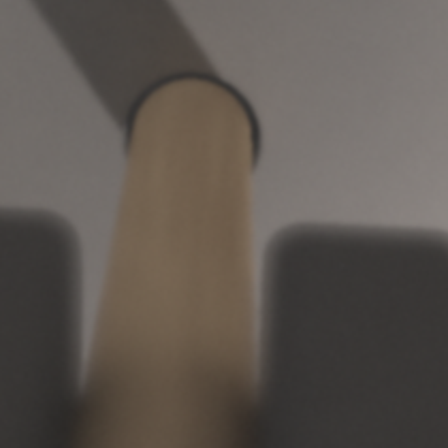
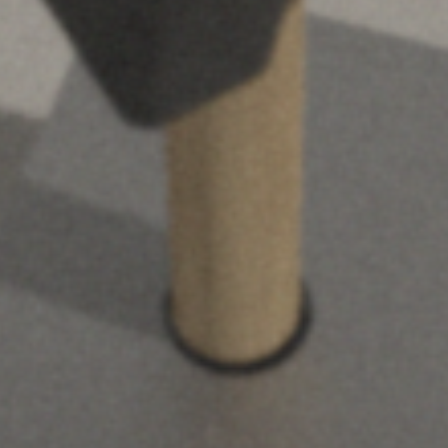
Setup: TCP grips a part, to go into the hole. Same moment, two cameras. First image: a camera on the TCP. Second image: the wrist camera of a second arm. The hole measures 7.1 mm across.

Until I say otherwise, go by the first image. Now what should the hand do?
It's lined up and straight, so guide it straight in.
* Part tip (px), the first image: (191, 136)
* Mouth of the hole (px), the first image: (191, 139)
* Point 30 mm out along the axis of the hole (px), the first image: (170, 397)
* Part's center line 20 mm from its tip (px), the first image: (179, 283)
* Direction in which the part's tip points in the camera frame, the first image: [0.10, -0.14, 0.98]
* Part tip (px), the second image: (235, 306)
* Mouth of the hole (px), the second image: (237, 311)
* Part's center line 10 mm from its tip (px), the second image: (233, 187)
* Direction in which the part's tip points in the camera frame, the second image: [0.01, 0.49, 0.87]
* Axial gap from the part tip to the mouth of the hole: 0 mm
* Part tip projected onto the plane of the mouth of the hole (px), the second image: (235, 308)
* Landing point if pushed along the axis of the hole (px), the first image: (191, 135)
